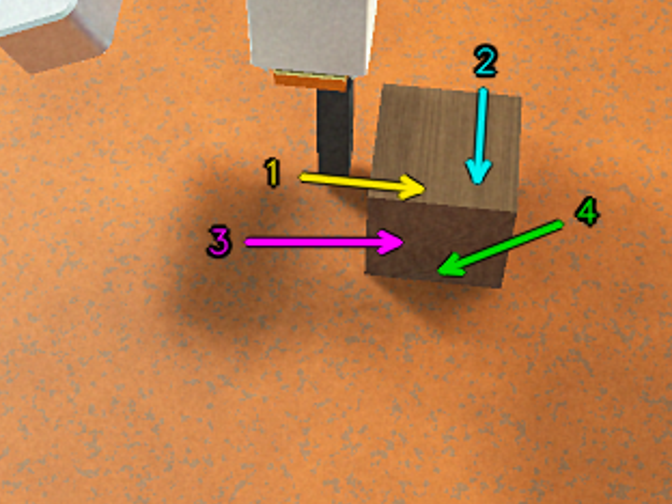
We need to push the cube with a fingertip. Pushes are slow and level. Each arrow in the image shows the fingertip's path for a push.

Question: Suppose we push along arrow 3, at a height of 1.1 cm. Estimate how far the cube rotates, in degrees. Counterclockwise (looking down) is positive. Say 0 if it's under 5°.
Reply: 11
